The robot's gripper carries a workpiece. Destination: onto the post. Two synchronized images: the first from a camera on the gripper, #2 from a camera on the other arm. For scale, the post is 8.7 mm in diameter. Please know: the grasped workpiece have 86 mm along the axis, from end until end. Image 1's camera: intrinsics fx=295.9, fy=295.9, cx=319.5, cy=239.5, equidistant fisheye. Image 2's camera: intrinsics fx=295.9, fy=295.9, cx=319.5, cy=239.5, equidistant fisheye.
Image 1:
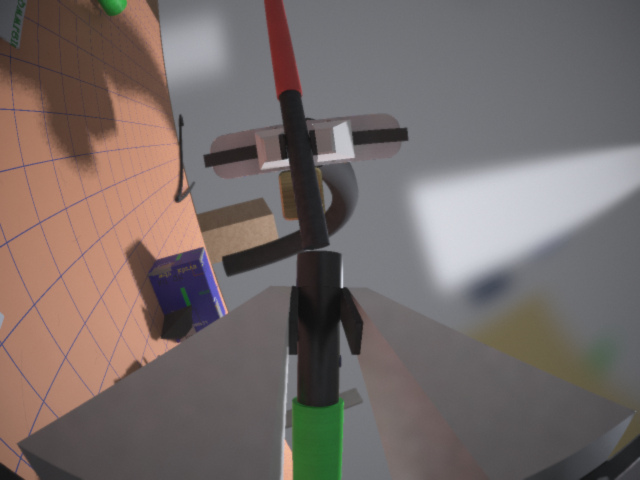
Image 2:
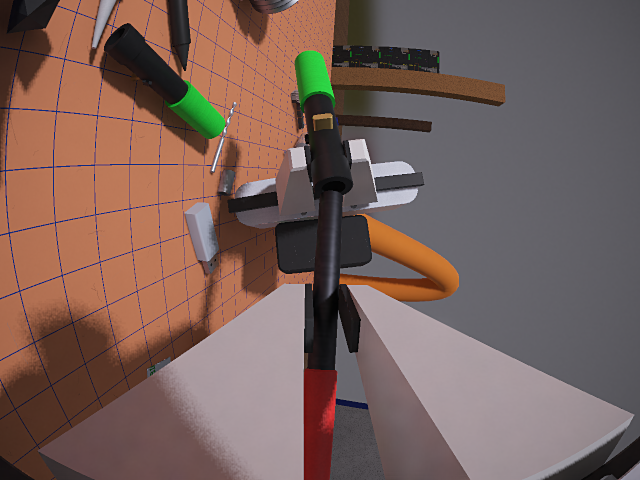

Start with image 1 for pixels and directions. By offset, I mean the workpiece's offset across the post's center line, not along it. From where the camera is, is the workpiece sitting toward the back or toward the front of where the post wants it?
back
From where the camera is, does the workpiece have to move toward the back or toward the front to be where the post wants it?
front
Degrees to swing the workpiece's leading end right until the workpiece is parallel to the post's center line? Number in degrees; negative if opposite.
-11
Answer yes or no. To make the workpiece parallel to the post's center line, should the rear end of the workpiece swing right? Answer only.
yes
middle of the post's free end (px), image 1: [316, 246]
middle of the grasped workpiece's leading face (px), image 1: [320, 254]
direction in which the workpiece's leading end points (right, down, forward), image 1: [0.01, -0.97, 0.24]
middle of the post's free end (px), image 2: [331, 196]
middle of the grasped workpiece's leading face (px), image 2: [333, 187]
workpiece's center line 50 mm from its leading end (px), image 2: [317, 101]
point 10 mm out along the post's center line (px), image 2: [332, 175]
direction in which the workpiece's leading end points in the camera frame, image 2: [0.13, 0.91, -0.39]
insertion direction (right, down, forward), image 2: [-0.06, 0.92, -0.38]
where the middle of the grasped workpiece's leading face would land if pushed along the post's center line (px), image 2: [333, 193]
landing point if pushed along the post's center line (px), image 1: [318, 247]
